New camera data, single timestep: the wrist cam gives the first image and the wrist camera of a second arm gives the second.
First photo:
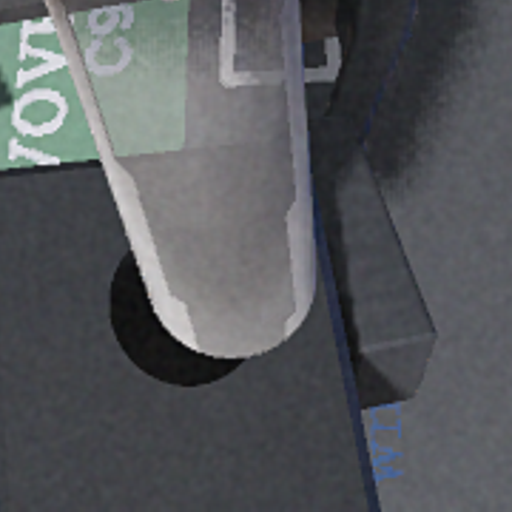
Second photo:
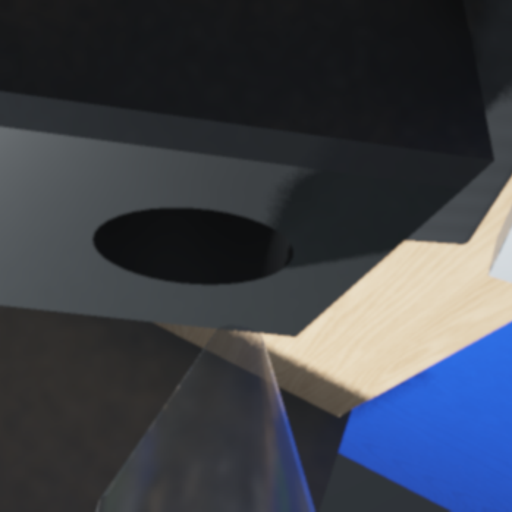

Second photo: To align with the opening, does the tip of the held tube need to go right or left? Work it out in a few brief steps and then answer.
Tip at (239,336), opening at (192,251)
Gap along the axis ≈ 5.5 mm
Pushed straight in, it lands at (241,273)
Its miss has a component of 50.2 px right
Scale that way ≈ 11.81 px/mm
Offset = 50.2 / 11.81 = 4.3 mm
Answer: Left
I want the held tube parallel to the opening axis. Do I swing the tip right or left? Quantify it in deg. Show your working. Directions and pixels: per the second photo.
Tip at (239,336)
10 mm back along its center line: (219,462)
If it were straight, that would be at (234,468)
The difference has a component of 15.8 px left
At about 13.45 px/mm, that's 15.8 / 13.45 = 1.2 mm
Its tail end leans asin(1.2 / 10) = 7° that way, so its tip points right
Answer: Left, 7°
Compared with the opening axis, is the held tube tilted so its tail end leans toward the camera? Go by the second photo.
Yes
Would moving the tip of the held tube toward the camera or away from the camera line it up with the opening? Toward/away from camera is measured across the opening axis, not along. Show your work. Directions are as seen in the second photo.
The second photo: tip at (239,336), opening at (192,251)
The first photo: tip at (241,322), opening at (185,303)
Let g be the gap along the axis, d the offset away from the second photo's camera, and s the offset to the right in the second photo
s ≈ 4.3 mm
In the second photo it looks 6.7 mm out along the axis: 0.93 g + 0.37 d - 0.02 s = 6.7
In the first photo it looks -0.3 mm out along the axis: 0.23 g - 0.84 d + 0.5 s = -0.3
Solving: g = 5.5 mm, d = 4.4 mm
Answer: Toward
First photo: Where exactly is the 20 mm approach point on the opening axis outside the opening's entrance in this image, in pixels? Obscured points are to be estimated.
(197,252)
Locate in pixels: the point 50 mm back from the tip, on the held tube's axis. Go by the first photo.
(191,81)
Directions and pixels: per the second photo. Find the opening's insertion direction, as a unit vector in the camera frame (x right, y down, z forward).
[0.07, -0.86, 0.50]
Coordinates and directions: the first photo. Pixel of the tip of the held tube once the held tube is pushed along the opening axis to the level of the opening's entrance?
(236,334)
